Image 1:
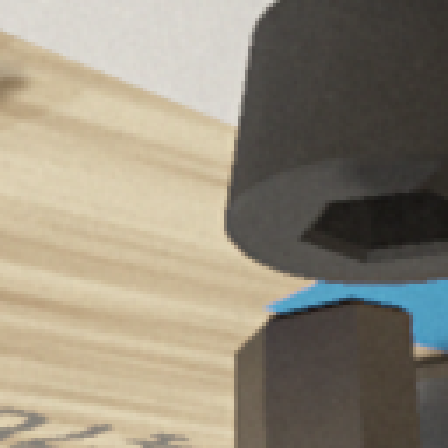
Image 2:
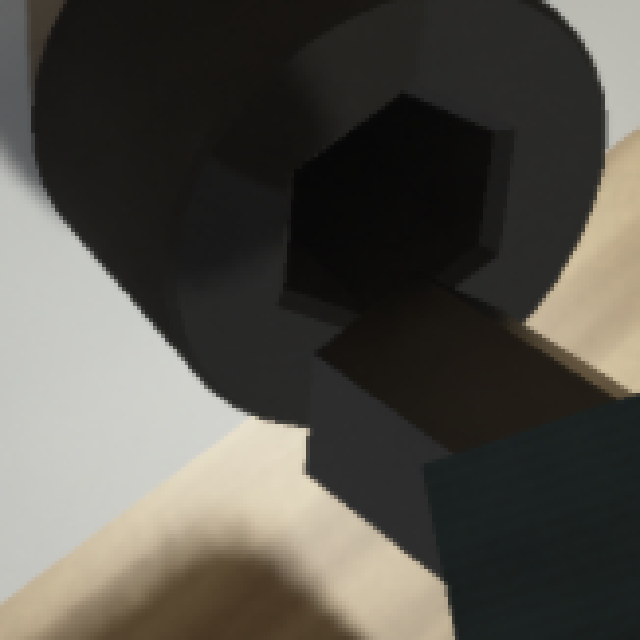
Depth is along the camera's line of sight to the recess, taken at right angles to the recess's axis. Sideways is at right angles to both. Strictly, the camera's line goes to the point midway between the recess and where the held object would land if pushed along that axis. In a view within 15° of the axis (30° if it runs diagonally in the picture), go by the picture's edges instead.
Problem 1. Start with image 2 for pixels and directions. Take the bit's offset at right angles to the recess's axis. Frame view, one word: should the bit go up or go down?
up

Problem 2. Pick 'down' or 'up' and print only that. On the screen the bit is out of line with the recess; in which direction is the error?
down

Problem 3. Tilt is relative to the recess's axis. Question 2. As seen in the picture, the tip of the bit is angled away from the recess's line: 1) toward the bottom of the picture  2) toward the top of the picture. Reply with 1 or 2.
1

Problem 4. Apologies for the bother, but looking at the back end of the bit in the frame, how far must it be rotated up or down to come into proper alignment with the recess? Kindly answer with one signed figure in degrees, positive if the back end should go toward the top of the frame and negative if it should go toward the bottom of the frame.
-8°

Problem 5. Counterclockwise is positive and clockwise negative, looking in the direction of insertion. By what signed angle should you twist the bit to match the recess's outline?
+3°

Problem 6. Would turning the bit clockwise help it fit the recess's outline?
No.

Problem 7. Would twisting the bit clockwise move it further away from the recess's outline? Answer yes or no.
Yes
